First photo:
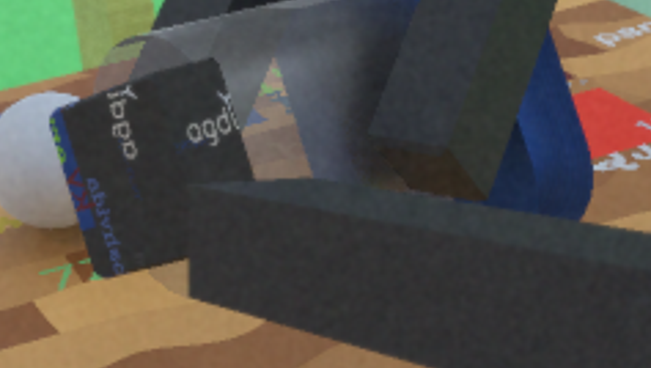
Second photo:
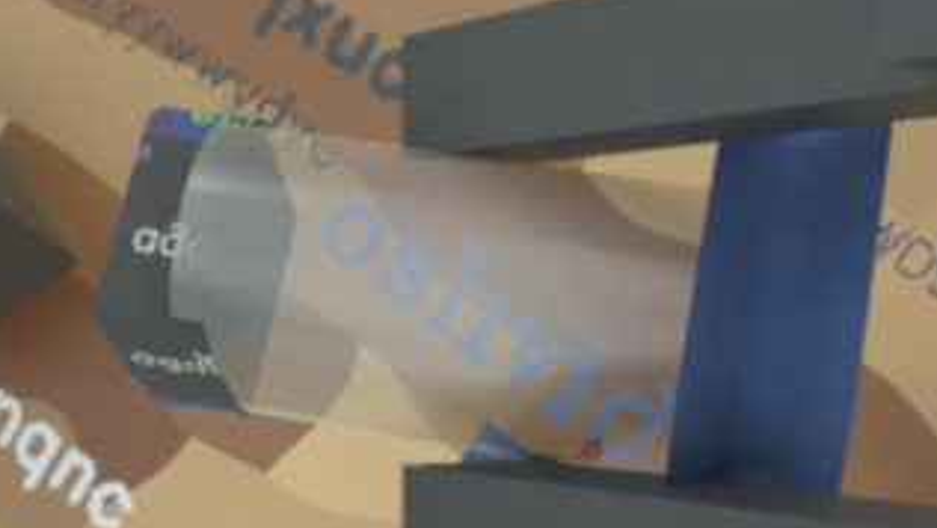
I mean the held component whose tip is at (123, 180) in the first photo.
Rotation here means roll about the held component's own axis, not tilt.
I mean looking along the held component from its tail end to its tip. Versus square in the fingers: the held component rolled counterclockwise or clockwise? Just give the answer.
Clockwise

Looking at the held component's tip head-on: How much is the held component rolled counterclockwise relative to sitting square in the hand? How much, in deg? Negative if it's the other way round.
23

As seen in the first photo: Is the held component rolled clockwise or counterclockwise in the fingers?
Counterclockwise
